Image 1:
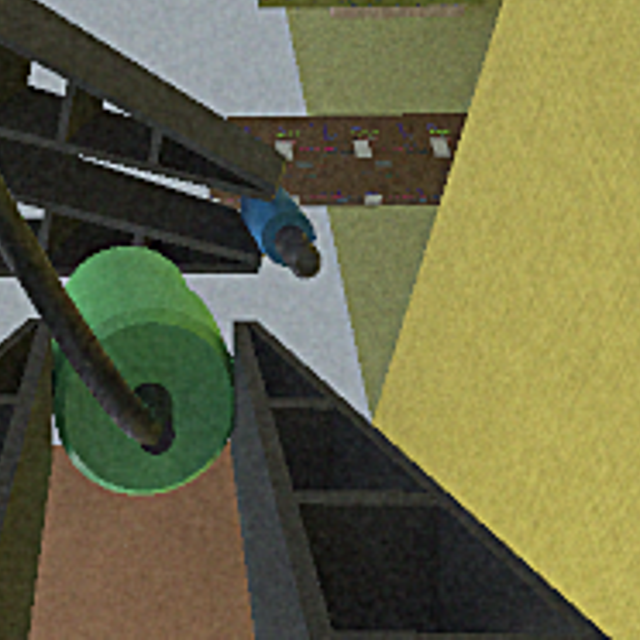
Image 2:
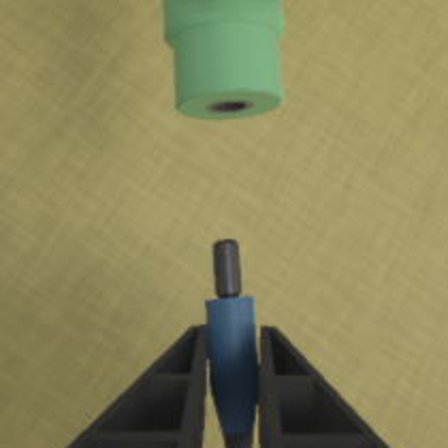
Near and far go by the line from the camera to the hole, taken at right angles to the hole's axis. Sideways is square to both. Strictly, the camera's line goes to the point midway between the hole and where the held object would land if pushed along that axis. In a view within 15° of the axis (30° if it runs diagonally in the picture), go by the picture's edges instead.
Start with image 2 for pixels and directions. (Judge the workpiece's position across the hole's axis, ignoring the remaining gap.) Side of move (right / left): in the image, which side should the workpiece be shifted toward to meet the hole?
Right

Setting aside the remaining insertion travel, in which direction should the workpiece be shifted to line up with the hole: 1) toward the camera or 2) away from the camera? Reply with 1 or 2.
1
